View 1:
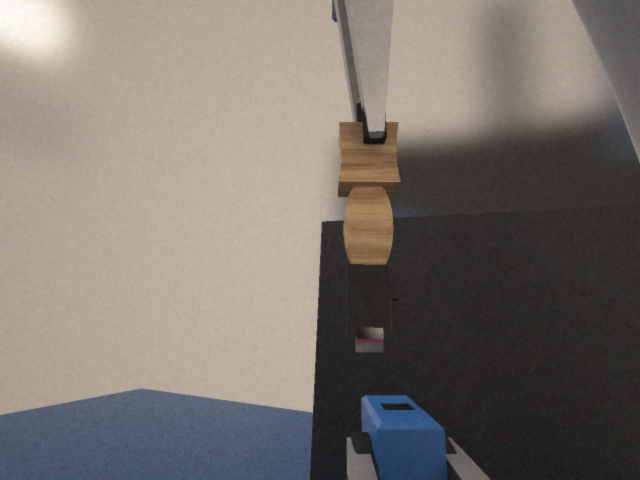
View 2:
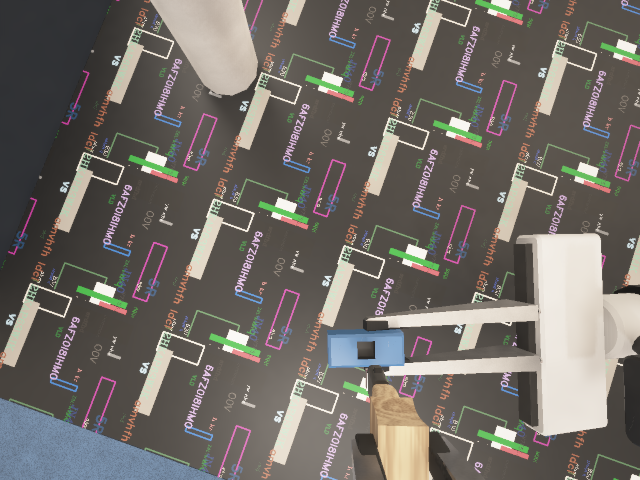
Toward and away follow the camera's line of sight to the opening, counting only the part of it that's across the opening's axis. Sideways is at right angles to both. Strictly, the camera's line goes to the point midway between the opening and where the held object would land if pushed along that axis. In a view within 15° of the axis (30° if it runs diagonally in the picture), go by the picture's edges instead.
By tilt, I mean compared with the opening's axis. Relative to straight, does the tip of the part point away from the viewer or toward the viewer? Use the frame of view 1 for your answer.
toward
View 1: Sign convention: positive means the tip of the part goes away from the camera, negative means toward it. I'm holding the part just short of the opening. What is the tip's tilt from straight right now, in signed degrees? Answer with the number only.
-3
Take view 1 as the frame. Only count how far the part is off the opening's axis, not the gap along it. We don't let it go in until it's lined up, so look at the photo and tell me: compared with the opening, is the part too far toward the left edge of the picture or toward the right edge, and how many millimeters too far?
Toward the left edge, 9.6 mm
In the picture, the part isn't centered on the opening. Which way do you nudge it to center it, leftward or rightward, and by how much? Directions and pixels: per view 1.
Rightward, 9.6 mm
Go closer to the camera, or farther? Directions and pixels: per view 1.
Farther.
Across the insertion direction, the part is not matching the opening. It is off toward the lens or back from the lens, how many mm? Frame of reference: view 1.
Toward the lens, 3.1 mm.
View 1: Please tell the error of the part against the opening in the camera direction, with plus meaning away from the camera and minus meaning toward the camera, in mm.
-3.1 mm
